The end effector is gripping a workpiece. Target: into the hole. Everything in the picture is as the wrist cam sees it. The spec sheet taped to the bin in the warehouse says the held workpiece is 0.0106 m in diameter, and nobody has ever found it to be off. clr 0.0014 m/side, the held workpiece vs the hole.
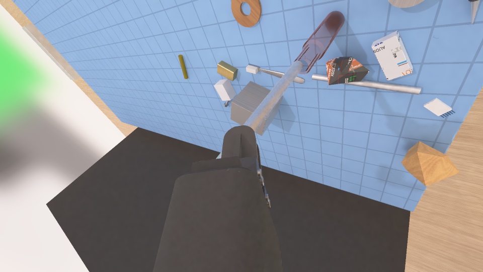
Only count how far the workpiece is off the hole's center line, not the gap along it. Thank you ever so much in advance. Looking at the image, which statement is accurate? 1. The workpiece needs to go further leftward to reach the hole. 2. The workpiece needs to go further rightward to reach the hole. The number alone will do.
2
